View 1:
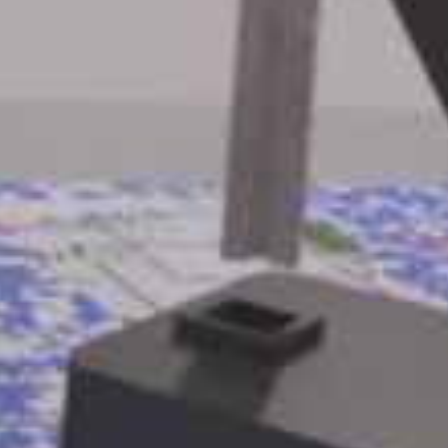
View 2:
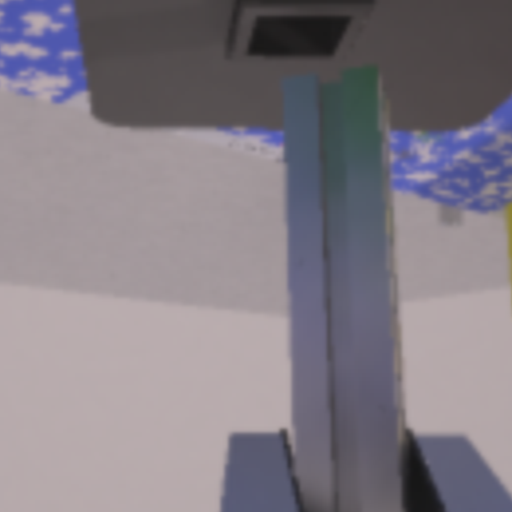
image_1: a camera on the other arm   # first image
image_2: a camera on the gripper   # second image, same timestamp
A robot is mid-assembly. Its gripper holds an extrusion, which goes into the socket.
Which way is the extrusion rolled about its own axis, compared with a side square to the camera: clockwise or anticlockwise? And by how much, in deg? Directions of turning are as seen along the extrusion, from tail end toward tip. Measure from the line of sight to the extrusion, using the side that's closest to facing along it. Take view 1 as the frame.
Clockwise, 4°
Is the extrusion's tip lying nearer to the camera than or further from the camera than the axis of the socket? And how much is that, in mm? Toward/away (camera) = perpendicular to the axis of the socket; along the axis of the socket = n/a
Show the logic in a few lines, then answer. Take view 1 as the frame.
View 1: tip at [261, 255], socket at [250, 315]
View 2: tip at [336, 89], socket at [296, 37]
Let g be the gap along the axis, d the offset away from view 1's camera, and s the offset to the right in view 1
s ≈ 0.7 mm
In view 1 it looks 7.6 mm out along the axis: 0.96 g + 0.28 d = 7.6
In view 2 it looks 4.2 mm across the axis (right is positive): 0.97 d + 0.26 s = 4.2
Solving: g = 6.7 mm, d = 4.1 mm
Answer: Further, 4.1 mm
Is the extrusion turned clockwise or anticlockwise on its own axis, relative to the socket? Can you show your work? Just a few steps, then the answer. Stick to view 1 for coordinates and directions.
Across its tip, its midline runs from [223, 250] to [300, 260]
Matched to the socket, that would run from [227, 247] to [296, 263]
So it's rolled about 21° anticlockwise
Answer: Anticlockwise
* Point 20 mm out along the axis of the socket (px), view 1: [265, 158]
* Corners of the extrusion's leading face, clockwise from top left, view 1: [228, 242], [302, 251], [297, 269], [219, 259]
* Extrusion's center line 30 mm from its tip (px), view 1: [279, 25]
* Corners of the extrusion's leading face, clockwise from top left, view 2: [282, 77], [377, 64], [387, 100], [300, 111]
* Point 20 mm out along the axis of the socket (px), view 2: [301, 209]
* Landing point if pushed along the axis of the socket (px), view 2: [334, 33]
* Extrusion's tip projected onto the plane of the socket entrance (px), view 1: [256, 306]
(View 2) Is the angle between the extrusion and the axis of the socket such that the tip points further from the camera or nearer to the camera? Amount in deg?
Further, 1°
